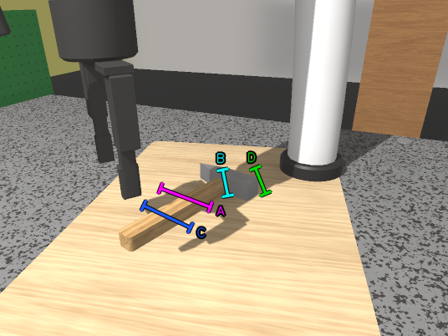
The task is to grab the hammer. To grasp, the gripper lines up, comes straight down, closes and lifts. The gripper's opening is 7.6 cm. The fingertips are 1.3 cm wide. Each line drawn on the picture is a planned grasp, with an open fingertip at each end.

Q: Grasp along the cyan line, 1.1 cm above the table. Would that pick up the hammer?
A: Yes
